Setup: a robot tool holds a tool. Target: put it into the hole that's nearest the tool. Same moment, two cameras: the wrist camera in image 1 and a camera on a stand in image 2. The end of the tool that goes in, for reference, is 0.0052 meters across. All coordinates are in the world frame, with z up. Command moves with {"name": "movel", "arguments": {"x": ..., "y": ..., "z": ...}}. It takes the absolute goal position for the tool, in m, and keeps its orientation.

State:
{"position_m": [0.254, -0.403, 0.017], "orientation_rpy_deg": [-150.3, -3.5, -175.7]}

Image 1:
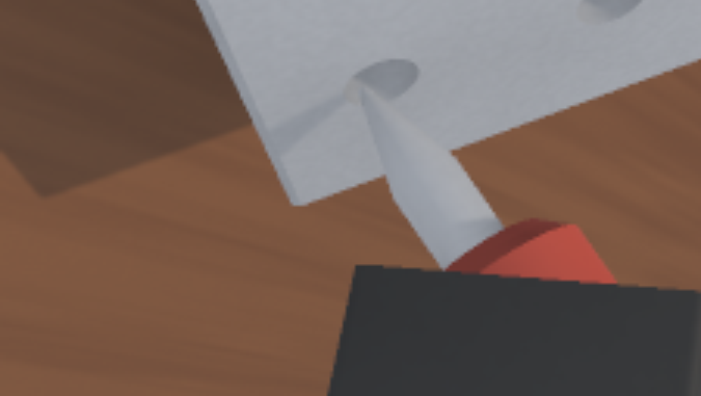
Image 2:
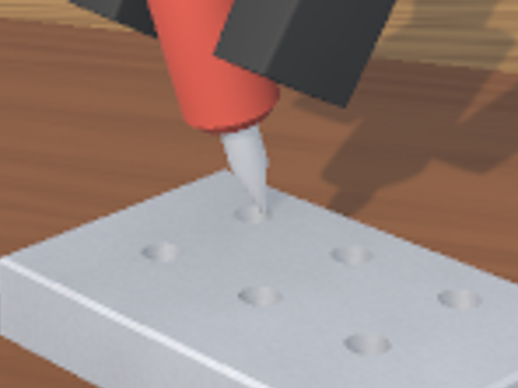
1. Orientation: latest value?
[-150.3, -3.5, -175.7]

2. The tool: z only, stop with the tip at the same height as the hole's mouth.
{"name": "movel", "arguments": {"x": 0.254, "y": -0.403, "z": 0.017}}
